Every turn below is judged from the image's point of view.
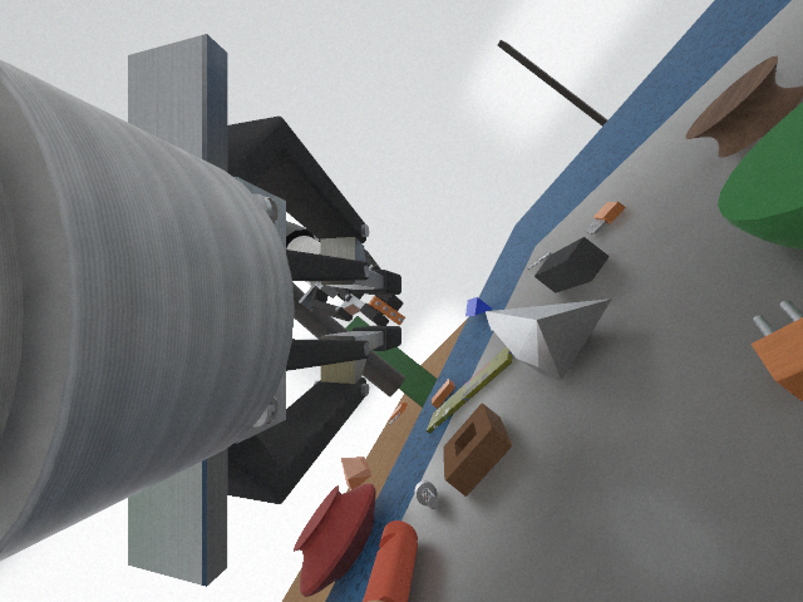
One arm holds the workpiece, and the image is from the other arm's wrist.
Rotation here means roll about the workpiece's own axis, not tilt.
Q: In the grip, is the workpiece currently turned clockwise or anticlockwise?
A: anticlockwise
